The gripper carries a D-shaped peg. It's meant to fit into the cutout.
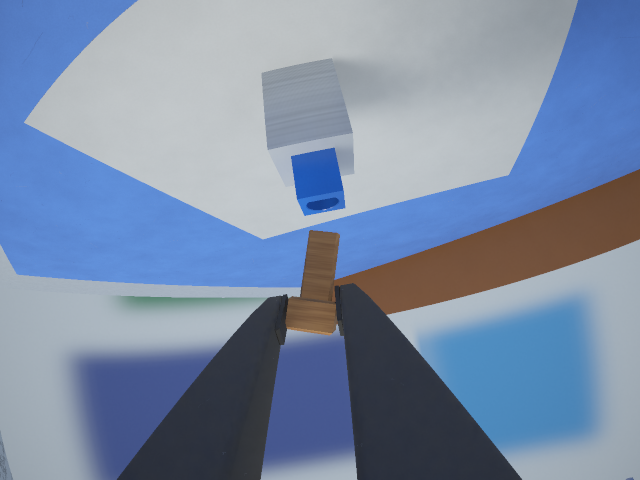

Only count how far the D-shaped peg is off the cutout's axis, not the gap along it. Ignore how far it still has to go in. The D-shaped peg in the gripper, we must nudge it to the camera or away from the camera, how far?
Away from the camera, 3.4 mm.
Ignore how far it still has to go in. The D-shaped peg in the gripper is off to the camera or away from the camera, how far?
To the camera, 3.4 mm.
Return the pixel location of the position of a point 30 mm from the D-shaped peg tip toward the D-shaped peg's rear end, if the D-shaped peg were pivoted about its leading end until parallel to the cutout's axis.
(337, 307)
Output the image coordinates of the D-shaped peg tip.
(324, 233)
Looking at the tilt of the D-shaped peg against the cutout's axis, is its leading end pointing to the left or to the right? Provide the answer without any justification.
Right
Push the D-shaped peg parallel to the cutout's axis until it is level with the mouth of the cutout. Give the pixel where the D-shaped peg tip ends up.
(319, 201)
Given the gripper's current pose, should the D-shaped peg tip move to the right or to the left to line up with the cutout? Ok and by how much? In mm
Right, 1.3 mm
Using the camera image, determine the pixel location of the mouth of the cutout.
(322, 204)
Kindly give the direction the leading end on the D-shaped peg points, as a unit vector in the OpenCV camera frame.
[0.13, -0.97, 0.20]
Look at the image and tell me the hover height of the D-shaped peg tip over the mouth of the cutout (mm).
14.4 mm
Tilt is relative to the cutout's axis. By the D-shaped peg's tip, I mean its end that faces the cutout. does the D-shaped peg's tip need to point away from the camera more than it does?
yes
